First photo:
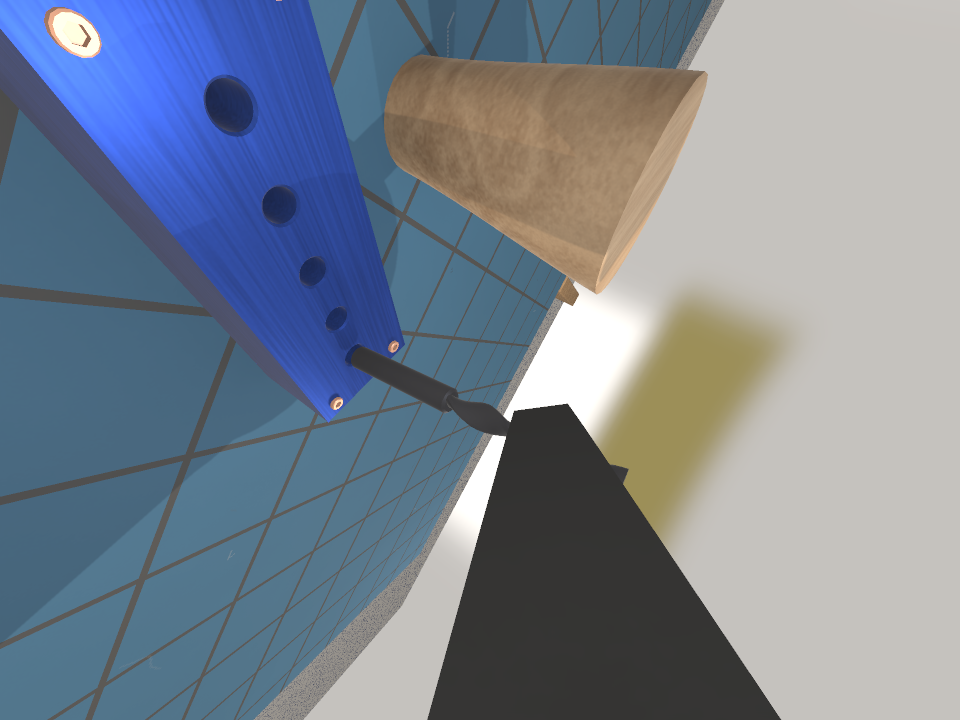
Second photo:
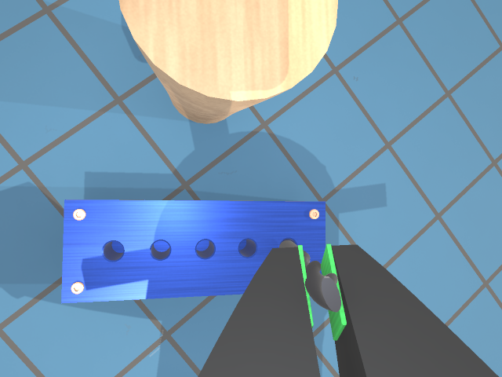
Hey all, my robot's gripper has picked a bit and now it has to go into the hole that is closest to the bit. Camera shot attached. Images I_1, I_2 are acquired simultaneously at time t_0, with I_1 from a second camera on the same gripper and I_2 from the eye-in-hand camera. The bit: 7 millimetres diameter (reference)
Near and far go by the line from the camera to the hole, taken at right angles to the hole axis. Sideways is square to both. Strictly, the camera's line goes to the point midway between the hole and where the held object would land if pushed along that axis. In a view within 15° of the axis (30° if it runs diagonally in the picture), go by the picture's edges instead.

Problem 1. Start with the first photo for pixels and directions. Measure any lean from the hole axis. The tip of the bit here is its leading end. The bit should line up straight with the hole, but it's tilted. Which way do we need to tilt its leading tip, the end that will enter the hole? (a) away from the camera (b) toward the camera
b
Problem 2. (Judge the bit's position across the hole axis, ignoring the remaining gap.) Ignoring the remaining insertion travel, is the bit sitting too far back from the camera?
No.
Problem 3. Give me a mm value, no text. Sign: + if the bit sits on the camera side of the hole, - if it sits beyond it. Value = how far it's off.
1
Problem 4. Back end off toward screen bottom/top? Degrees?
Toward screen top, 5°
